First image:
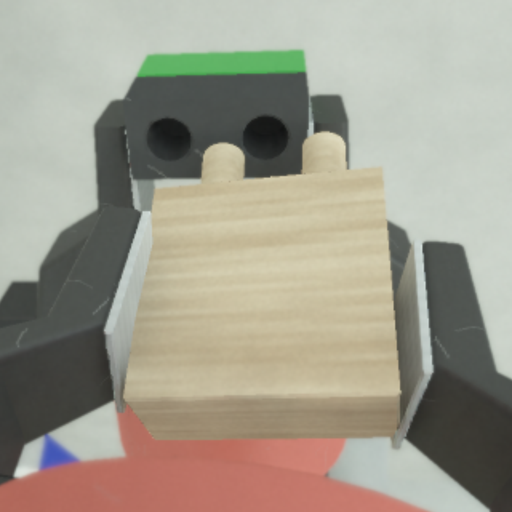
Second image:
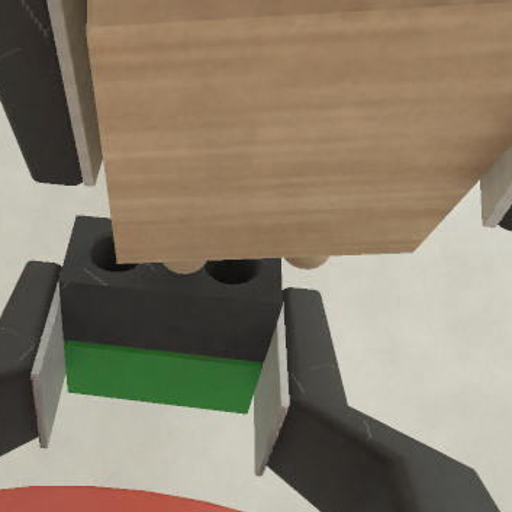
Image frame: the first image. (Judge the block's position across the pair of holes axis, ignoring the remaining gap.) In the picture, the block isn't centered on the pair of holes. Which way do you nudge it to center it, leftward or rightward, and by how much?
Leftward, 10.2 mm
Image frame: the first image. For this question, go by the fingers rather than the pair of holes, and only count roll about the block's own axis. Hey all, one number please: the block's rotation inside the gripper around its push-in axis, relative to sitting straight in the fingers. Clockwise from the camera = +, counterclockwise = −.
-12°
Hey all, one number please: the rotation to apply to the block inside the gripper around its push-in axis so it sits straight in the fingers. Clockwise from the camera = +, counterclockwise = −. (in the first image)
12°
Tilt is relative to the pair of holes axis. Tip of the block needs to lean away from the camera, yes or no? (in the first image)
Yes
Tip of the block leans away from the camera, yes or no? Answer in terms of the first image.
No
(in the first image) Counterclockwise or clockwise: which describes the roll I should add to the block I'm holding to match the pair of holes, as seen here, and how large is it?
Clockwise, 8°.
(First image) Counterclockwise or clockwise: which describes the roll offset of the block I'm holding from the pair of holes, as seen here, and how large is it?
Counterclockwise, 8°.
